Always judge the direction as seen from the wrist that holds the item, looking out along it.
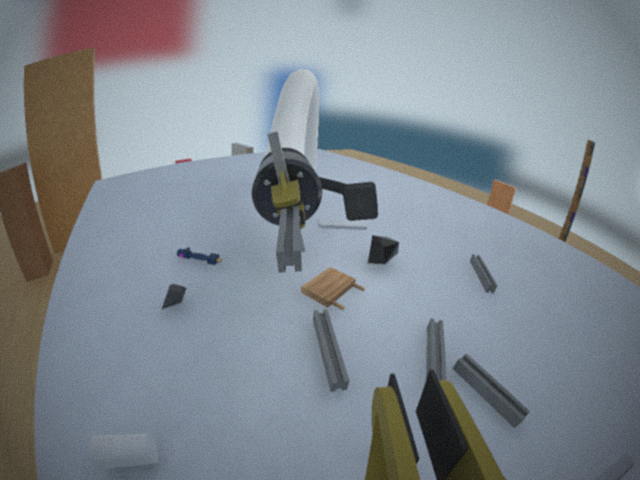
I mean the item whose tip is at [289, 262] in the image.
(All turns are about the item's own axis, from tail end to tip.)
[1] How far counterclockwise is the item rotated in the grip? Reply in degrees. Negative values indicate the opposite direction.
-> 9
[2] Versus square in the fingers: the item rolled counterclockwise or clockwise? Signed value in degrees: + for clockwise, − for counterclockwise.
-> -9
